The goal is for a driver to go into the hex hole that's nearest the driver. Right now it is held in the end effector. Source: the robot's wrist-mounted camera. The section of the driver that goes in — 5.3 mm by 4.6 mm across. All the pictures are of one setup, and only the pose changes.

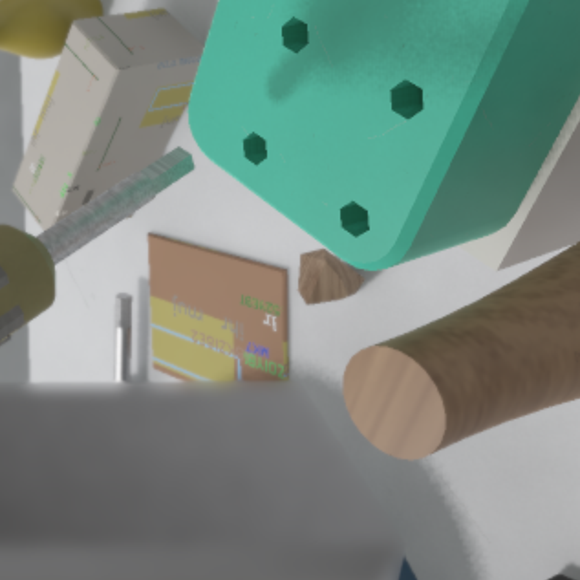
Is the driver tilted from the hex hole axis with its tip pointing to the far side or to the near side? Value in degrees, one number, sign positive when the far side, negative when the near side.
0.2
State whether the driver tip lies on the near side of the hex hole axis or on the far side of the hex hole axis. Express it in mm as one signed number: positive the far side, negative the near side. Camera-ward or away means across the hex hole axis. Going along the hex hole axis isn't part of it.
-1.7
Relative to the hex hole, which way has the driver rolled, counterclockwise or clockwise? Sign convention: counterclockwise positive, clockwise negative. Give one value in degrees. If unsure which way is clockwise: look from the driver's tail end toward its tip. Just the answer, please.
-4.3
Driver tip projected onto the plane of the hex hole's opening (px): [260, 142]

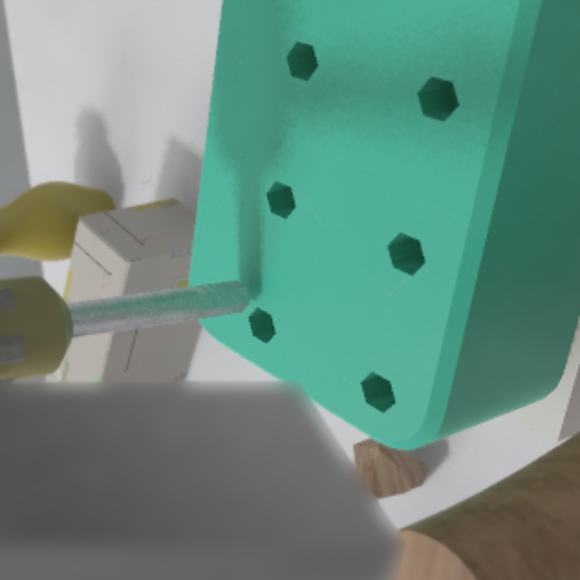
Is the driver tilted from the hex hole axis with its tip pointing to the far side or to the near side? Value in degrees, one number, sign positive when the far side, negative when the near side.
-2.2
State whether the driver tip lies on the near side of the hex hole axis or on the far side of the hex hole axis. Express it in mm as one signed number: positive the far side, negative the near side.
0.3
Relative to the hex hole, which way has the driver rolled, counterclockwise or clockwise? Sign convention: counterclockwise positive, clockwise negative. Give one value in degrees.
-0.5
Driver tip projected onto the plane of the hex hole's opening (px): [249, 293]

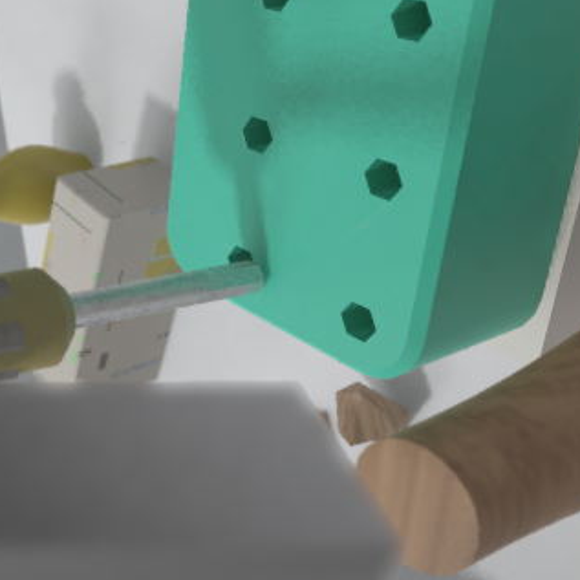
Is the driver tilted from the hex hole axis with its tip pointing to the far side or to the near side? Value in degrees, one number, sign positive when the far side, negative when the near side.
-7.7
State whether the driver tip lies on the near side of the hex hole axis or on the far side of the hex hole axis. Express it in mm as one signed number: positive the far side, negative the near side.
-2.6
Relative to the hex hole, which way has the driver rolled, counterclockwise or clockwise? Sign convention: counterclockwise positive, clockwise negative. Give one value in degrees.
8.1
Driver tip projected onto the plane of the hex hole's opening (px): [257, 275]

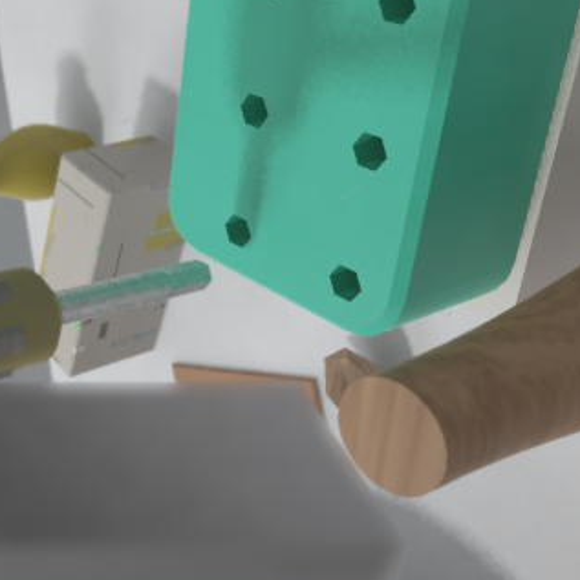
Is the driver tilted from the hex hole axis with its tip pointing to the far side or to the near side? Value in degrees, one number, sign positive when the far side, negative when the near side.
4.5
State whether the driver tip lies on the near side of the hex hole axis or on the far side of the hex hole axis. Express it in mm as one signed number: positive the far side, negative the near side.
1.7
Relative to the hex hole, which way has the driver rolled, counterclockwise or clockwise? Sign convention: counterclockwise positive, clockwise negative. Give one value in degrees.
1.7
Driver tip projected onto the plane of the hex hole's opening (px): [240, 262]
